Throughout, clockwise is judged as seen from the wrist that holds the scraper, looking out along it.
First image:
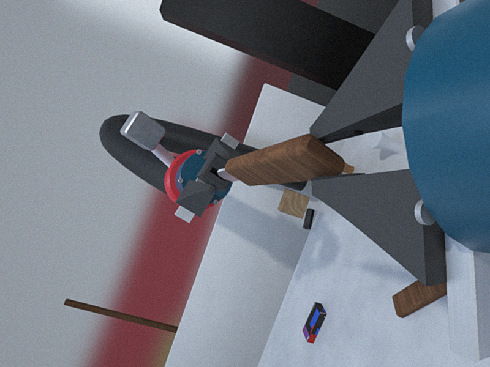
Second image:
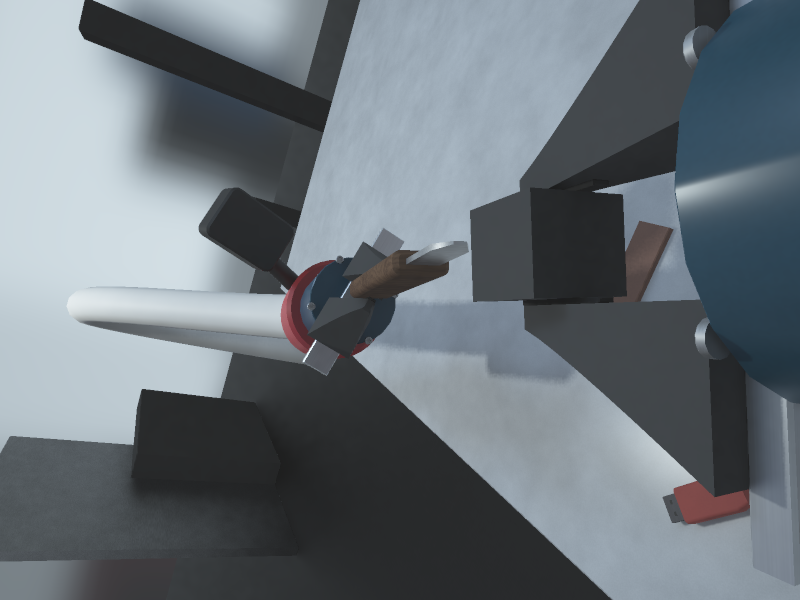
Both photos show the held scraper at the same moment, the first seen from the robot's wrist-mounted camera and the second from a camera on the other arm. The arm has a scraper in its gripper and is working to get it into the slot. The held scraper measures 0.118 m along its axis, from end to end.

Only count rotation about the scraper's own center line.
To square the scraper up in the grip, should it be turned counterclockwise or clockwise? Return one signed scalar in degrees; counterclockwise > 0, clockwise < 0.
+31
